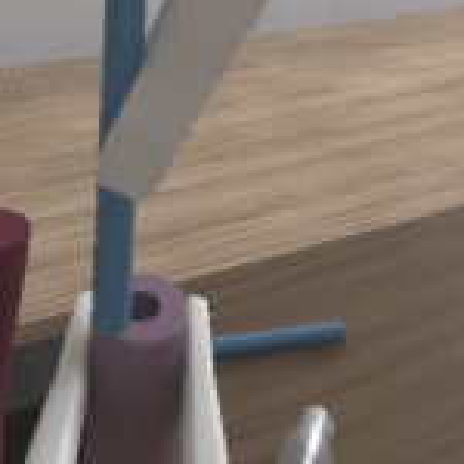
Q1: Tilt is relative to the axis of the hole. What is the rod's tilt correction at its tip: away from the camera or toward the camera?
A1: The tip needs 3° toward the camera.
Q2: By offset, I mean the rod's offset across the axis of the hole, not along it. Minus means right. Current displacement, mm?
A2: 4.1 mm
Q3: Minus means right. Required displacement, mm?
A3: -4.1 mm
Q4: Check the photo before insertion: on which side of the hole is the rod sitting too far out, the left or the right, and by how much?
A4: The left, 4.1 mm
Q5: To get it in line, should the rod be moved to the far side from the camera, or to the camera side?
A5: To the far side from the camera, 5.0 mm.
